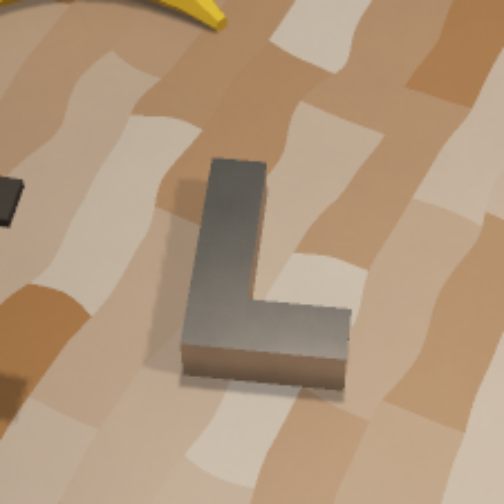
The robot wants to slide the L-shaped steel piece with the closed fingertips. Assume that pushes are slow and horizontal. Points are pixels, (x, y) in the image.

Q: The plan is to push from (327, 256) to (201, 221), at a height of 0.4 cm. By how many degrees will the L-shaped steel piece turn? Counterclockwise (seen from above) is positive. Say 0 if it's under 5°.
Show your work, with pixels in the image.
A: In the image, it goes mostly left.
The center of mass is at (247, 290). Projected to the push's height, it's at (247, 301).
The push's line passes above the center of mass.
Pushing left, above the center of mass, turns it counterclockwise.
Answer: 36
